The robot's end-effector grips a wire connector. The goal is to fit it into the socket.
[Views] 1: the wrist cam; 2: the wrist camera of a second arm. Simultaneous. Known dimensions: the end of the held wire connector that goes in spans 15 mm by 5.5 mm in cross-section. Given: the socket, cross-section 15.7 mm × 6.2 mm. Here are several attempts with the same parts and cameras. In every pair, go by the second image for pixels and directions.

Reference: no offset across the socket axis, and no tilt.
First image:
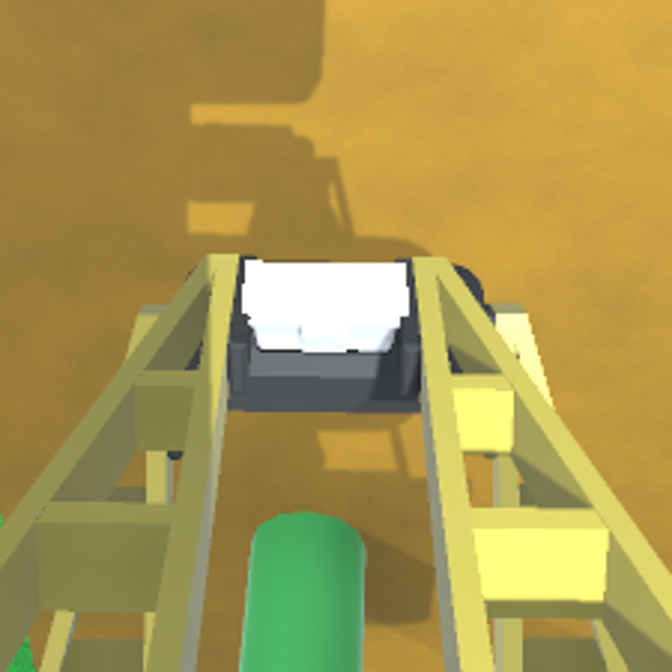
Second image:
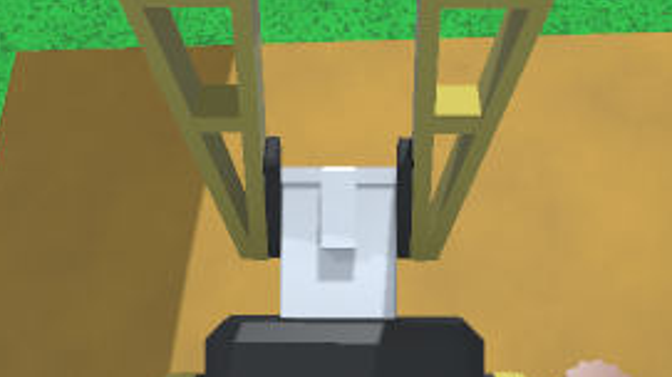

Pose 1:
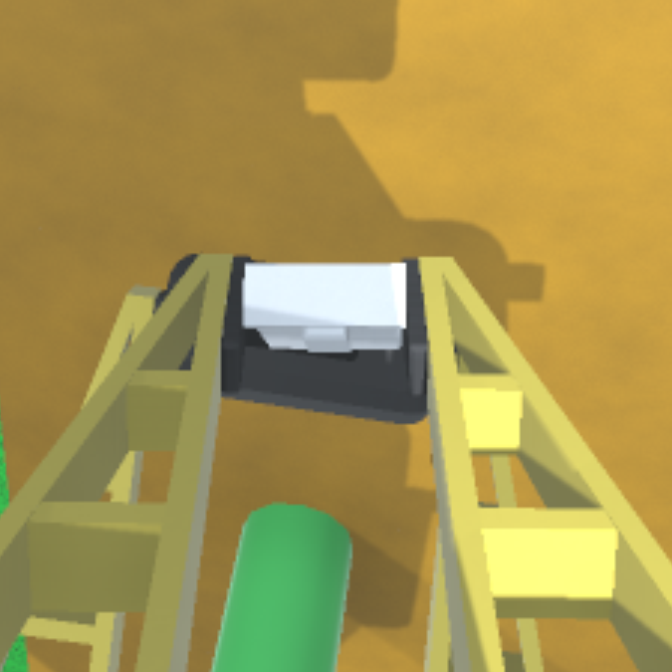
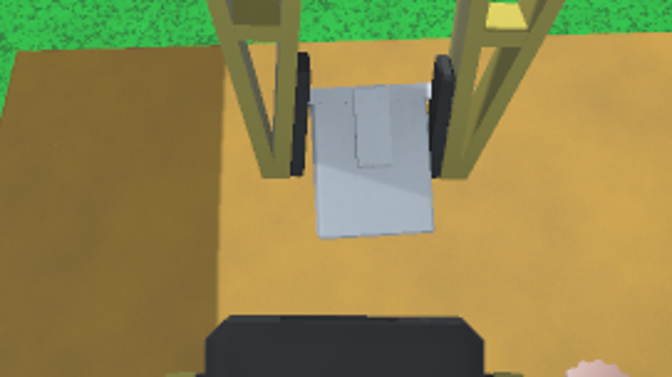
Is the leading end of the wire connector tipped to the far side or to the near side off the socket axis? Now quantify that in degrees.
1 deg to the far side

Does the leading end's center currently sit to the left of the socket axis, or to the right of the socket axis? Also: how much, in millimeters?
5 mm right

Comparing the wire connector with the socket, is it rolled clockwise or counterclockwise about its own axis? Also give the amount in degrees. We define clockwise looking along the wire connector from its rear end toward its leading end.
7 deg counterclockwise

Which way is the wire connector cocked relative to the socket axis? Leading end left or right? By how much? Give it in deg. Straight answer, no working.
4 deg right

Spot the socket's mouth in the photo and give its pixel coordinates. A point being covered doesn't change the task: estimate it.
(338, 319)

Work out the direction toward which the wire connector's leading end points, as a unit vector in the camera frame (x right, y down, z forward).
[0.06, 0.99, -0.11]

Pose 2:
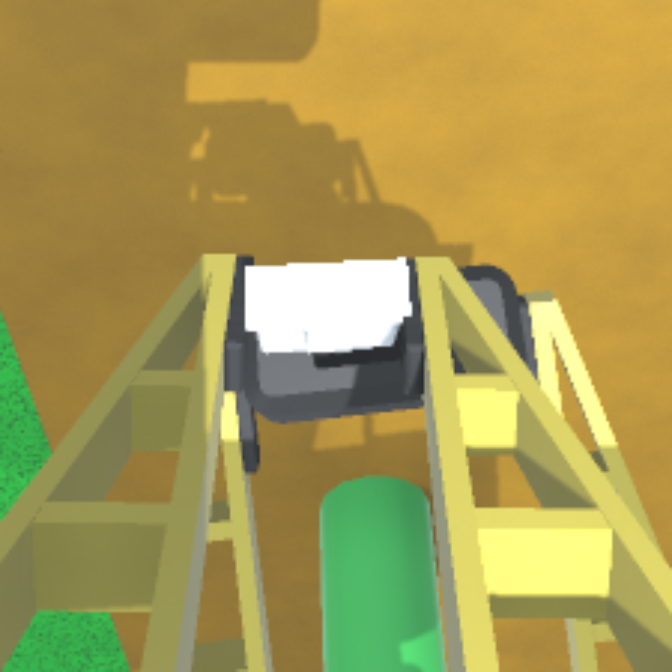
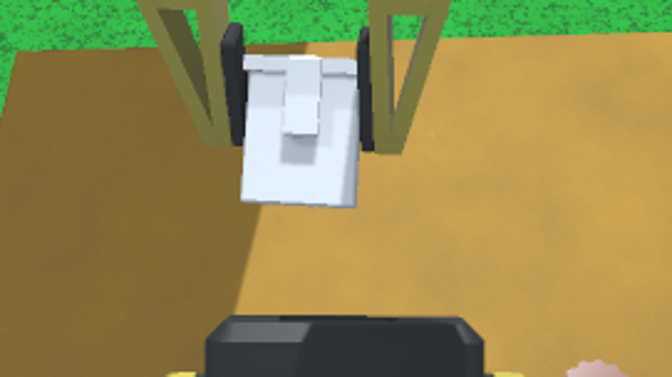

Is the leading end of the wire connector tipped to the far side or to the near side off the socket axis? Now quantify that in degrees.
1 deg to the near side

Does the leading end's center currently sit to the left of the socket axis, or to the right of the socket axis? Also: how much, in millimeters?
5 mm left

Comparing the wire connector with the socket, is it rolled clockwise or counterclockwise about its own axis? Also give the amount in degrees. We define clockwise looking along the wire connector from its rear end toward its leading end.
3 deg clockwise

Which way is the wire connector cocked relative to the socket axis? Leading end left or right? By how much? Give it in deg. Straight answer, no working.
3 deg left

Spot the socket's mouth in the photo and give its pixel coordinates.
(338, 319)

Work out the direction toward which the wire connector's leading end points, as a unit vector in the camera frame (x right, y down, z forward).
[-0.05, 0.99, -0.15]

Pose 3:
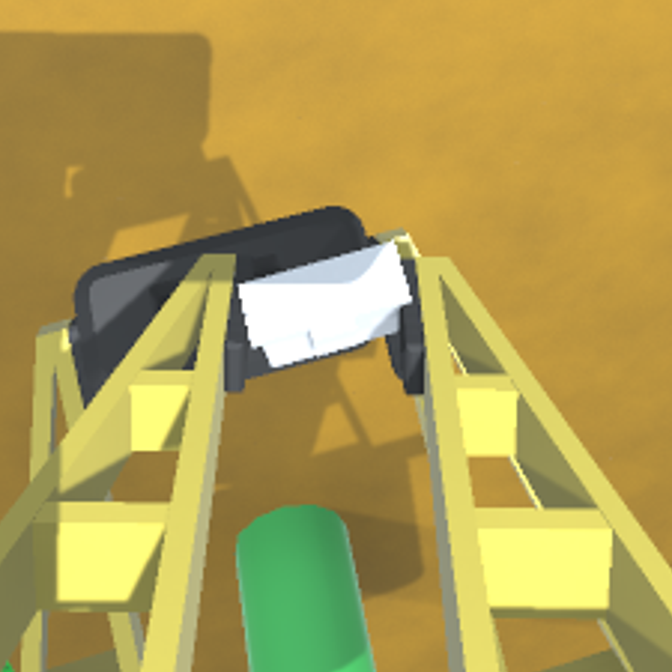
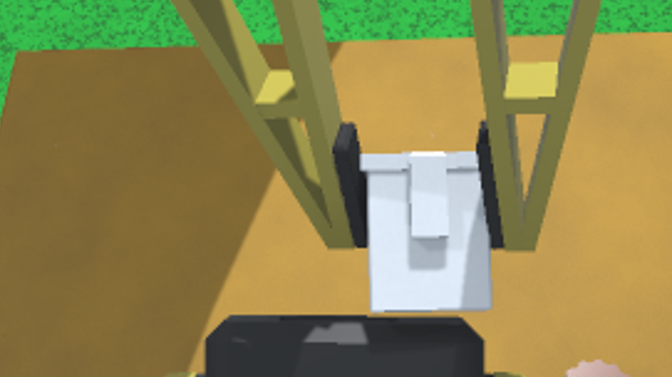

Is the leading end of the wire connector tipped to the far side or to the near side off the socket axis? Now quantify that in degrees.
1 deg to the near side

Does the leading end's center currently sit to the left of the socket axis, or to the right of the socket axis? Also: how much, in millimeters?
12 mm right

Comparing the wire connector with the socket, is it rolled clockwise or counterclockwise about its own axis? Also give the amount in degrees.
1 deg counterclockwise

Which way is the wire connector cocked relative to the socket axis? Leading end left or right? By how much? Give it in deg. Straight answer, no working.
2 deg right

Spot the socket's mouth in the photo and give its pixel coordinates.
(338, 319)

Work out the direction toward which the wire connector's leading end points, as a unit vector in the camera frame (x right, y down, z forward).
[0.02, 0.99, -0.15]

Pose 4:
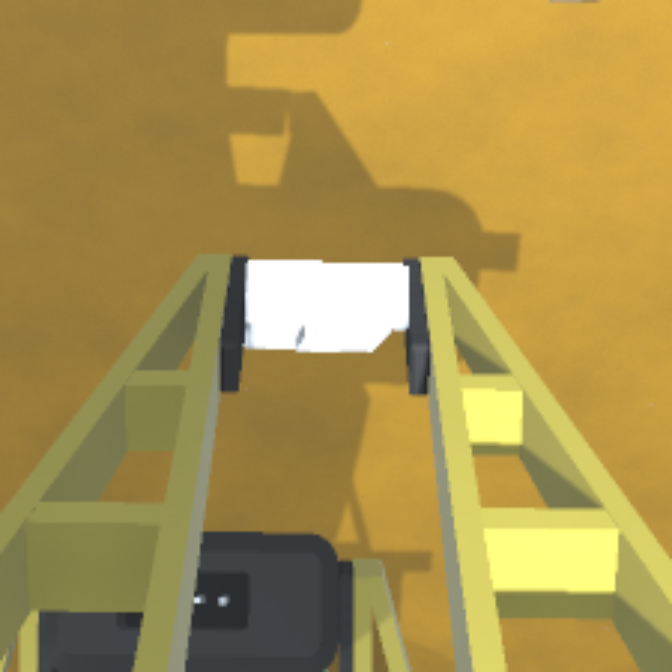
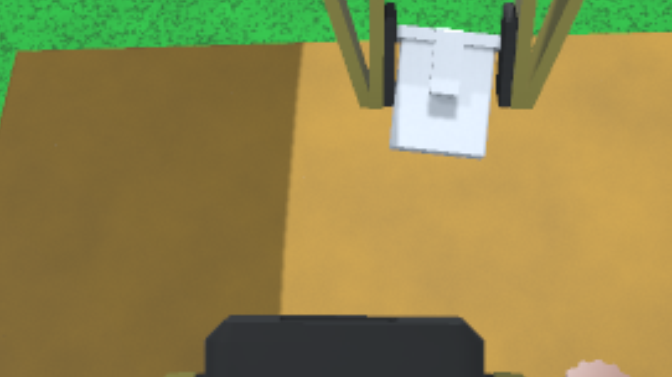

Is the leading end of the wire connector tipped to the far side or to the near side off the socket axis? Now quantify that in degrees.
1 deg to the near side

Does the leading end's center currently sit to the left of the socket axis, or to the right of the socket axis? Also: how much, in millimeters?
14 mm right

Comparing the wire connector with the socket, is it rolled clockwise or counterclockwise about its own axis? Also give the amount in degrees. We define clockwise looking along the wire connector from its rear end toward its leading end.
0 deg

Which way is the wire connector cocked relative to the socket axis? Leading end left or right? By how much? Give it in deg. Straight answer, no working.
6 deg left

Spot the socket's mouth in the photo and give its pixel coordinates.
(338, 319)

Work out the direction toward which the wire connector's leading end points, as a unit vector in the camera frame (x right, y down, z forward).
[-0.11, 0.98, -0.13]
